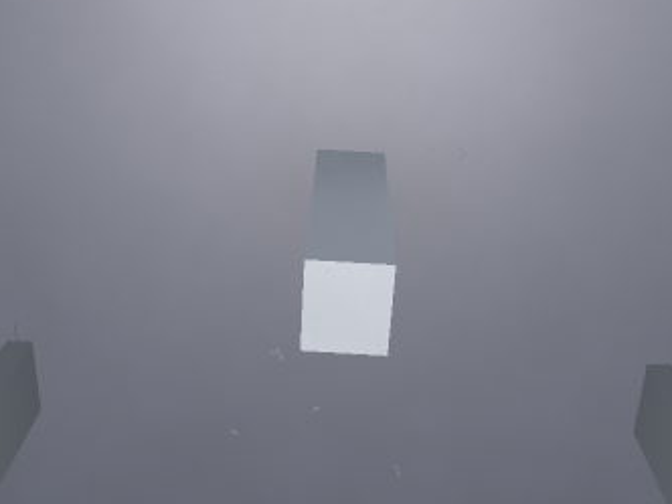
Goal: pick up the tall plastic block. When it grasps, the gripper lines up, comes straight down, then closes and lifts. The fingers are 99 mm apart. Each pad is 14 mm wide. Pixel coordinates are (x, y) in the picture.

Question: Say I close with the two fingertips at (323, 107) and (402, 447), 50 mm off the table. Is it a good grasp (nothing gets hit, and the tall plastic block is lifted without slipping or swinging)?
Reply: Yes
